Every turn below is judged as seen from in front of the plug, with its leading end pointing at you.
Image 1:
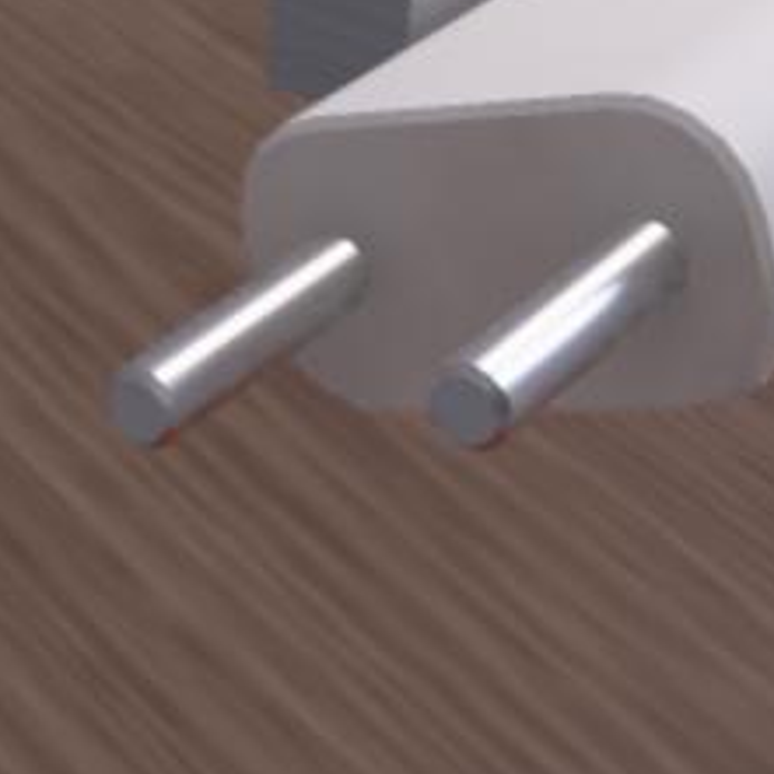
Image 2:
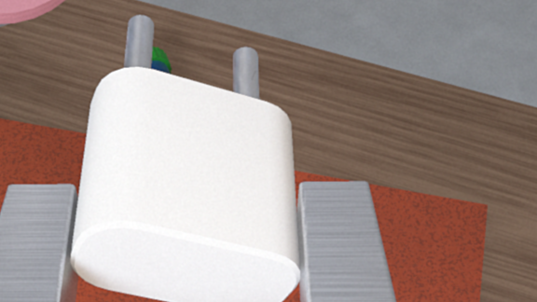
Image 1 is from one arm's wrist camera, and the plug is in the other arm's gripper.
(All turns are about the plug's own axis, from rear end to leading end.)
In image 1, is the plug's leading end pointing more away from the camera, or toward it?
toward
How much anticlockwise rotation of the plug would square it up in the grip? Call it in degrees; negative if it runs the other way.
-22
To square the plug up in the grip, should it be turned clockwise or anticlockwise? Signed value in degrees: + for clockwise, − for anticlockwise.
22
